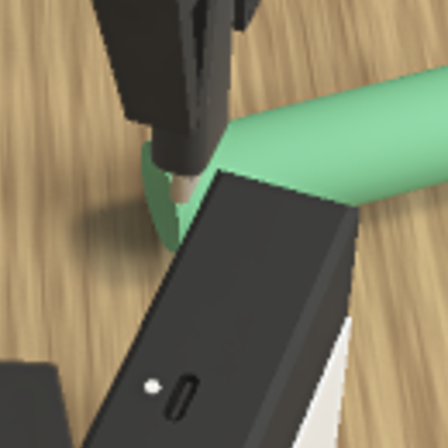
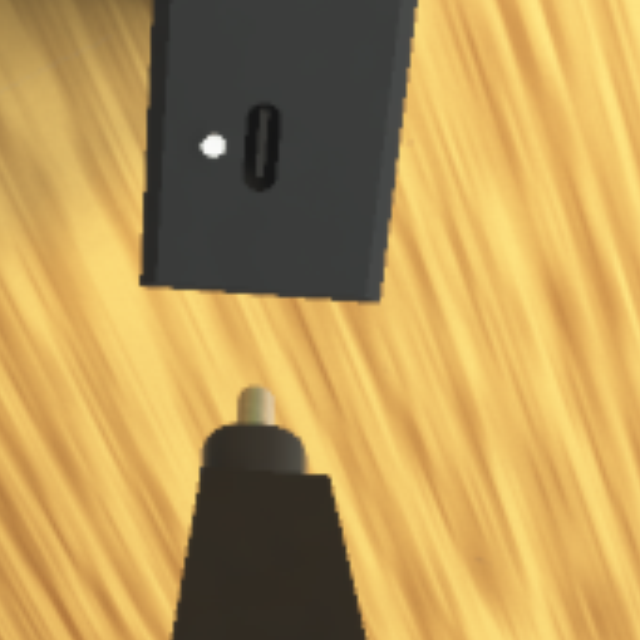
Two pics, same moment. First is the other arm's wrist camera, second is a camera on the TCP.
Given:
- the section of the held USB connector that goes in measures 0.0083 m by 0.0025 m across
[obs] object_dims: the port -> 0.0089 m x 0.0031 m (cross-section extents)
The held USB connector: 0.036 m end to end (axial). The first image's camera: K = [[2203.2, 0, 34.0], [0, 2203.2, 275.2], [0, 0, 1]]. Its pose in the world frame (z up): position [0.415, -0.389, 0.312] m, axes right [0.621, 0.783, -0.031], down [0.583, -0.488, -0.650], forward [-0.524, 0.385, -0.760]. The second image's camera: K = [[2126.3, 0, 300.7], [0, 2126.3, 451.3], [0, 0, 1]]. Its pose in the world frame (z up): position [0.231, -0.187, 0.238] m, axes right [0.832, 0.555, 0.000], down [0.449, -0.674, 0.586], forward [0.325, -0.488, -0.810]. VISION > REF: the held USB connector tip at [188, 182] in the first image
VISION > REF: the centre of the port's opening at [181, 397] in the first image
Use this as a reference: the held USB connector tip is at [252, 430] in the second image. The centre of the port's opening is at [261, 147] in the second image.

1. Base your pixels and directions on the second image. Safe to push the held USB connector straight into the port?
Yes. It's lined up and straight, so slide it straight in.
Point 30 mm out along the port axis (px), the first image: [185, 255]
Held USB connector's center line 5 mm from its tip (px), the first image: [189, 154]
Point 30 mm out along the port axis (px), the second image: [255, 329]
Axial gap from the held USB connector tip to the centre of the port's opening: 44 mm
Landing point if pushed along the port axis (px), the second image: [261, 147]
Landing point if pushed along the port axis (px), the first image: [181, 396]
